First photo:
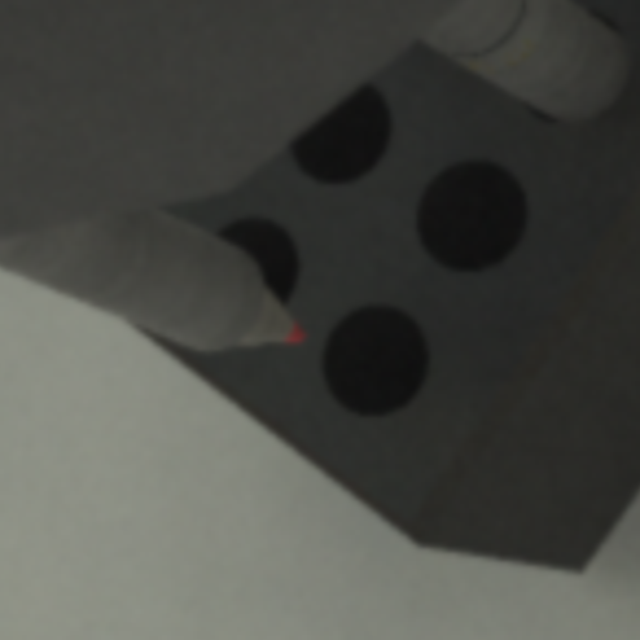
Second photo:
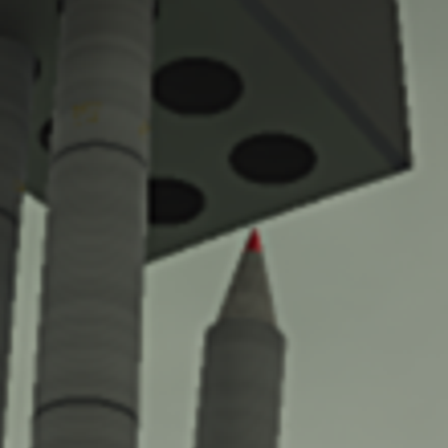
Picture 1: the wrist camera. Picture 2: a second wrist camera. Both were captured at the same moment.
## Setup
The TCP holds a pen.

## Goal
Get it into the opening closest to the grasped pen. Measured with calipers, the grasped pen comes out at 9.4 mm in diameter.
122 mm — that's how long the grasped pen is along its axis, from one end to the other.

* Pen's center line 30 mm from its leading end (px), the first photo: (128, 259)
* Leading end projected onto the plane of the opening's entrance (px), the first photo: (342, 349)
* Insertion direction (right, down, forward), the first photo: [0.61, 0.17, 0.77]
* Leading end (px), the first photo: (299, 336)

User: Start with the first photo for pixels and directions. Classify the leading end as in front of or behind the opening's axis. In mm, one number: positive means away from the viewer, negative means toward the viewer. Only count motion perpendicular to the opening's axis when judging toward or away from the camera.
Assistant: 3.4

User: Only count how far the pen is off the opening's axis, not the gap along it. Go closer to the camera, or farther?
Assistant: Closer.
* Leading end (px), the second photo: (254, 230)

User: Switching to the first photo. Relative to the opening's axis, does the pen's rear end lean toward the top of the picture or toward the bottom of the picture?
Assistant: Up

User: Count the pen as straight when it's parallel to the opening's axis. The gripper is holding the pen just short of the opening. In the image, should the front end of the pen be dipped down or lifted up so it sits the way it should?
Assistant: up
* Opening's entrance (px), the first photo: (374, 360)
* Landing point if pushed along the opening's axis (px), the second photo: (253, 172)
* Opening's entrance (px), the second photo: (272, 159)
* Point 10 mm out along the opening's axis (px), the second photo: (274, 224)
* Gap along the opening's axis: 9.1 mm

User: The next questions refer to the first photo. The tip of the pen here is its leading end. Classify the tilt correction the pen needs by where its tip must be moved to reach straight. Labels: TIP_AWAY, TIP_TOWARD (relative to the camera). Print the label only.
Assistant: TIP_AWAY

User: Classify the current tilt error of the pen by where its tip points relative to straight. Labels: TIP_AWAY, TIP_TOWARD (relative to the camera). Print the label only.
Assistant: TIP_TOWARD
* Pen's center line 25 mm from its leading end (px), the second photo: (239, 408)

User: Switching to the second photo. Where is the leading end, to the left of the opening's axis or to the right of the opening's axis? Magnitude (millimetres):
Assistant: Left, 2.3 mm

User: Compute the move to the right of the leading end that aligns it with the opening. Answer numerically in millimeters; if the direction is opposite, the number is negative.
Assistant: 2.3

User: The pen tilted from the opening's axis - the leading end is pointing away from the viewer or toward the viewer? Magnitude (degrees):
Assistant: Away, 1°
